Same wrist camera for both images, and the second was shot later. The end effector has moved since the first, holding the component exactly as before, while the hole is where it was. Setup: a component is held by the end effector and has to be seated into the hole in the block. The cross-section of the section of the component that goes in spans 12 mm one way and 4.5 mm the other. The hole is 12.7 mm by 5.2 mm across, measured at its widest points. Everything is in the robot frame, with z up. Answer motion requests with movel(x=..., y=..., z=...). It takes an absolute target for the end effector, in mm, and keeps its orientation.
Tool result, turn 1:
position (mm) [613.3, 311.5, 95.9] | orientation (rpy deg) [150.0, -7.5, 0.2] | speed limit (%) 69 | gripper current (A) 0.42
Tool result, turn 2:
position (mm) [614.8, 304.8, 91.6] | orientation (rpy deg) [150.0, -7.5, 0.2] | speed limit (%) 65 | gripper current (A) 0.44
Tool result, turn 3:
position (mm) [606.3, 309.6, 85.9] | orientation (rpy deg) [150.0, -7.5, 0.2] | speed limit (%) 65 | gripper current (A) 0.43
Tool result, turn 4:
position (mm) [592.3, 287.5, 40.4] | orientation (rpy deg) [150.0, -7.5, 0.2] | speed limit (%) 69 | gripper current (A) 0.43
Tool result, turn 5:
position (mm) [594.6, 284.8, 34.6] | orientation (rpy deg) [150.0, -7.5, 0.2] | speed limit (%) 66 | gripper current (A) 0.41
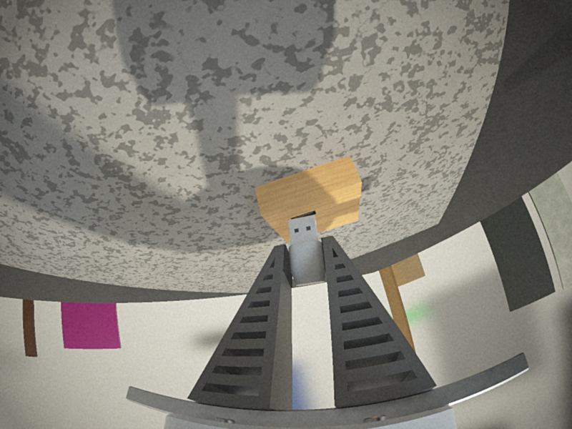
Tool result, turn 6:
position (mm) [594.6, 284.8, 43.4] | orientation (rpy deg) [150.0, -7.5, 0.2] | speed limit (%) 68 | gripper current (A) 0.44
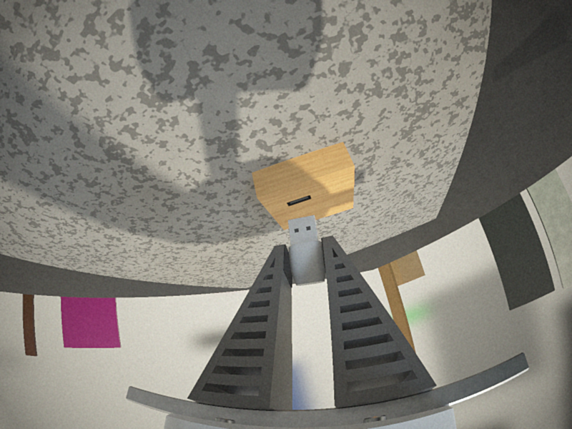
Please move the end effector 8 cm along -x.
movel(x=514.6, y=284.8, z=43.4)
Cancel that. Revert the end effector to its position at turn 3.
movel(x=606.3, y=309.6, z=85.9)
